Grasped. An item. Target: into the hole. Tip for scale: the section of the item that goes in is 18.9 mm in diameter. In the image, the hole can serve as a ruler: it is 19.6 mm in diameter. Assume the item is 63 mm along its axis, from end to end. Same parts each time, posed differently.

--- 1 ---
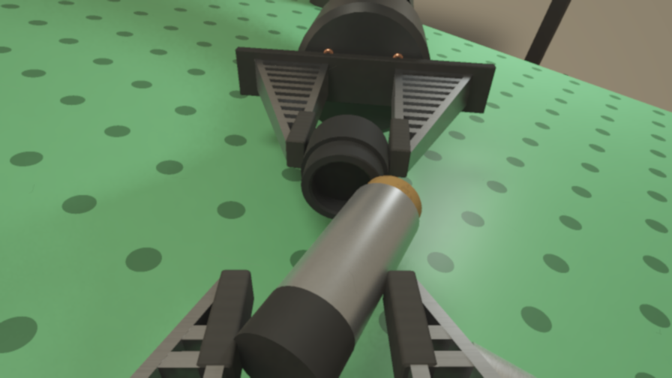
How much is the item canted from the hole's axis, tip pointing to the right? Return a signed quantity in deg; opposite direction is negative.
20.8
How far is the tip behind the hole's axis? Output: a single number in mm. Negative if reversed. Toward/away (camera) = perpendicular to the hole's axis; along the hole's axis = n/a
0
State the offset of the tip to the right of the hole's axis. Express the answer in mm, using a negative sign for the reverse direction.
16
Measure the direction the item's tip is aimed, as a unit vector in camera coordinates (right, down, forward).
[0.46, -0.52, 0.72]

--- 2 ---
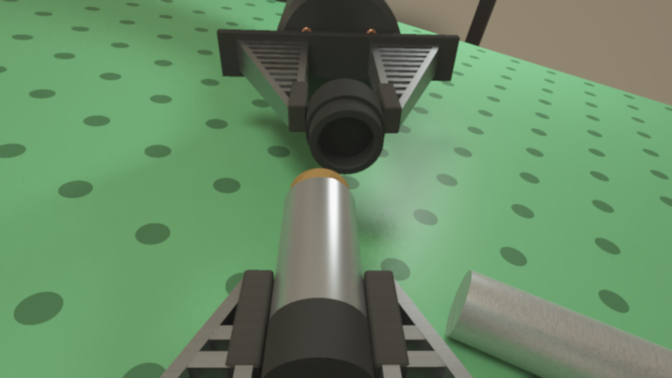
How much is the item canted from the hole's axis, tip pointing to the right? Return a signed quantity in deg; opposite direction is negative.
0.0
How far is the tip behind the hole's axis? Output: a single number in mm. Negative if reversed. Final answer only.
5
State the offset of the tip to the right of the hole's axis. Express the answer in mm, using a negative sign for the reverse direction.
-9
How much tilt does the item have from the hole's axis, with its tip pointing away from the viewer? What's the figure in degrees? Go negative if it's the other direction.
0.0
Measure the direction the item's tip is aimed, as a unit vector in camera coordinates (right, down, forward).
[-0.02, -0.60, 0.80]

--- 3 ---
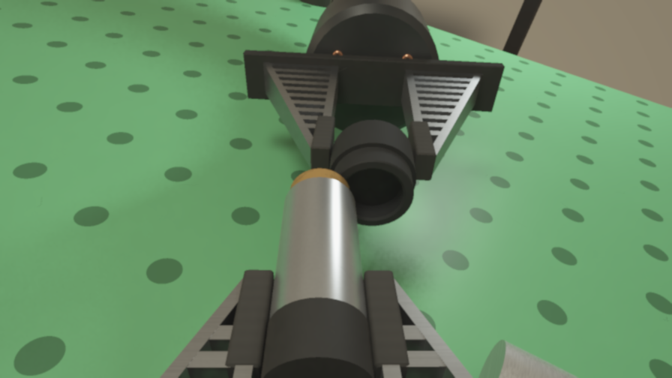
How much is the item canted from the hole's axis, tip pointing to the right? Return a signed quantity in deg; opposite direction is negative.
-4.9
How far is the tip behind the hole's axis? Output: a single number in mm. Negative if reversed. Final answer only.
-1
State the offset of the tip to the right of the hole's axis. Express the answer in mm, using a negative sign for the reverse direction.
-17
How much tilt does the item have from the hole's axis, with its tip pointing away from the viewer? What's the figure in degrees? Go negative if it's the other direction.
0.9
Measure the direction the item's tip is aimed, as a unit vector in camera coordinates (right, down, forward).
[-0.02, -0.59, 0.80]

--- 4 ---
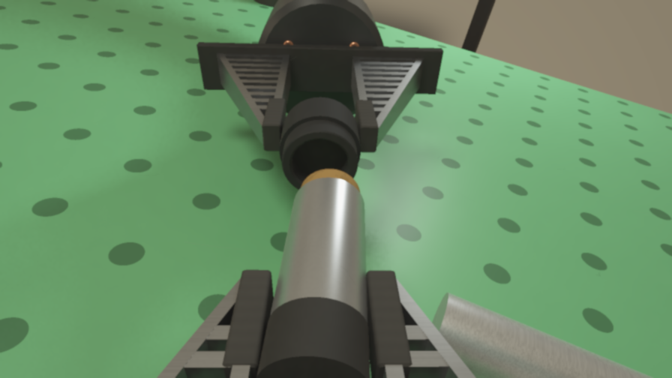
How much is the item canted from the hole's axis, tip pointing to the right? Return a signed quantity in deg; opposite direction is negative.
3.8
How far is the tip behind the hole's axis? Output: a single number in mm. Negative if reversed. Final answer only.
1
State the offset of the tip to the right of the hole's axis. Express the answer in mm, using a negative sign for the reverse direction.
3
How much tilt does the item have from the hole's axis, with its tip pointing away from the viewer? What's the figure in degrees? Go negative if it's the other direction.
0.3
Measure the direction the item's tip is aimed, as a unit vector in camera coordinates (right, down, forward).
[0.04, -0.59, 0.81]

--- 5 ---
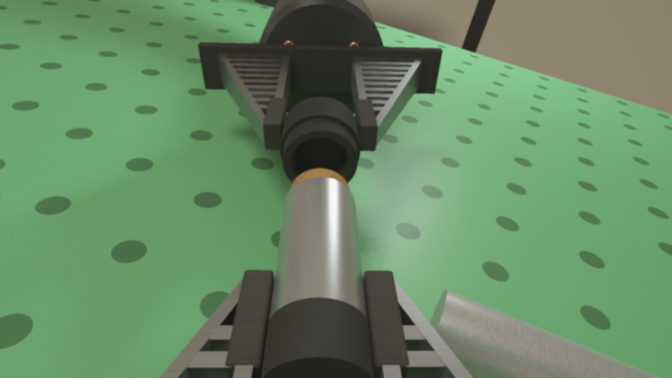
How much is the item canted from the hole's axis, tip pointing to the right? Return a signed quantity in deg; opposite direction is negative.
0.0
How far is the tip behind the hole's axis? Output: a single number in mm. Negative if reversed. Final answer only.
0
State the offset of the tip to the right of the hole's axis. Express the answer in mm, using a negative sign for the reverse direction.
0
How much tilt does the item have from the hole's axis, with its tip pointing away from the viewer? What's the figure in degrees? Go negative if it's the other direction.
0.0
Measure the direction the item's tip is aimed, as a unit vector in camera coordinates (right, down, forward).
[-0.02, -0.59, 0.80]

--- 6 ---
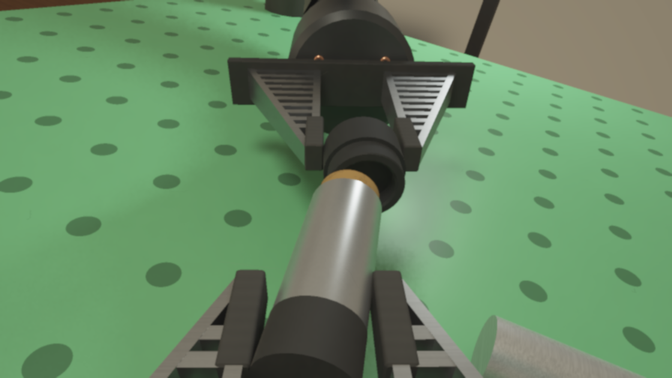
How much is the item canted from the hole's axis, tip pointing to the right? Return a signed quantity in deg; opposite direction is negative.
10.8
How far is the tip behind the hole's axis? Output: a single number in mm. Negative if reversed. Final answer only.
-5
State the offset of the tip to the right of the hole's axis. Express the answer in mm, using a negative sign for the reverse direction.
-6
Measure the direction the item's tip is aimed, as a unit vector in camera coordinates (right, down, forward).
[0.17, -0.58, 0.80]

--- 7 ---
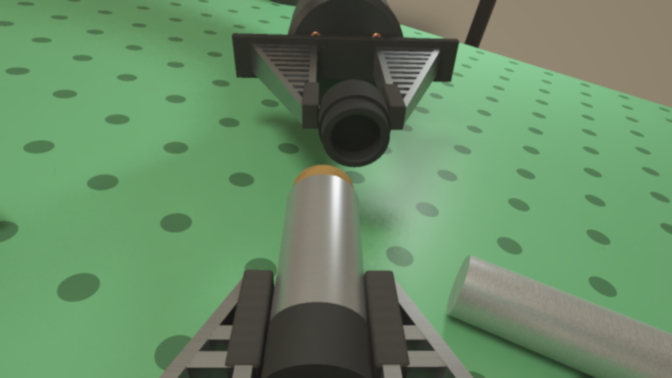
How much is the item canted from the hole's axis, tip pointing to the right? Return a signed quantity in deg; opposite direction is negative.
1.4
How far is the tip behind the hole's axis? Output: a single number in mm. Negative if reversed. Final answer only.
-3
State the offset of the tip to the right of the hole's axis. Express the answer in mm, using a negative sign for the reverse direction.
-12
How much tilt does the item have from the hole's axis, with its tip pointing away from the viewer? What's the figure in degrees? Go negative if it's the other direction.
-2.5
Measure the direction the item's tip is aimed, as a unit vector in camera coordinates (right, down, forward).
[0.00, -0.63, 0.78]

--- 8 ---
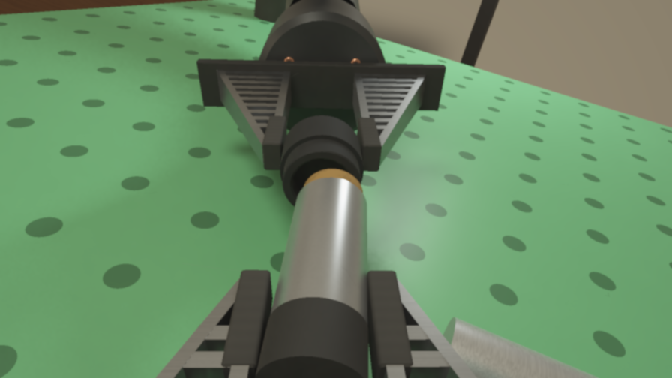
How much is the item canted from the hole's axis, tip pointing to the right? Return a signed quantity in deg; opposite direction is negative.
4.9
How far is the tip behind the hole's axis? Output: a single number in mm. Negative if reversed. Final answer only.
-2
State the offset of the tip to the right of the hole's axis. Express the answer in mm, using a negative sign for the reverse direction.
4
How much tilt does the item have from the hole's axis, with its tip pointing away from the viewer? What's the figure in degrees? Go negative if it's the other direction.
-1.5
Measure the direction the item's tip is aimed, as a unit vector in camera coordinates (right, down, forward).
[0.06, -0.59, 0.81]
